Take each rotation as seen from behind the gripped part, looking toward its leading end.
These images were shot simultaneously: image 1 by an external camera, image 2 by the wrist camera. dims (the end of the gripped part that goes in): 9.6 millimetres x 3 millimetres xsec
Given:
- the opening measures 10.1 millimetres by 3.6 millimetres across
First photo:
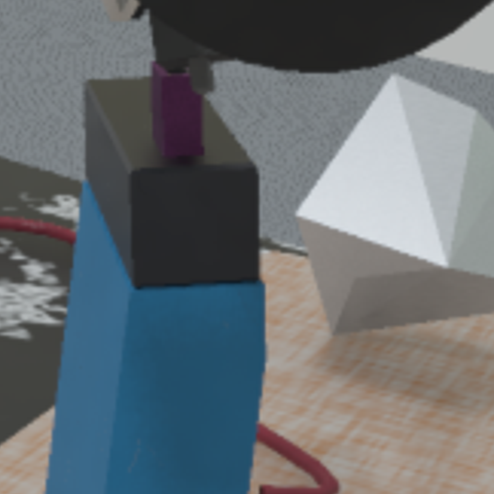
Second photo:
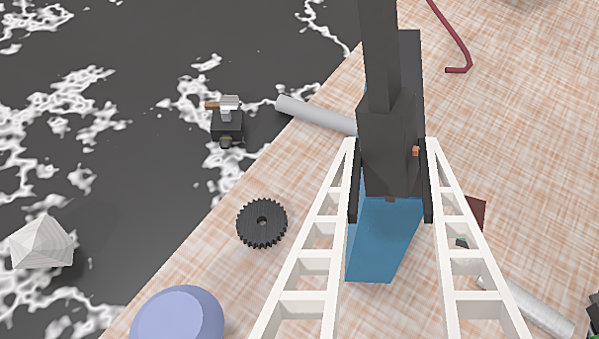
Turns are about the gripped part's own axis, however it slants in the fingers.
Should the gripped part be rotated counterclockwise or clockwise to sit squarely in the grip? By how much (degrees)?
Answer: 15° counterclockwise
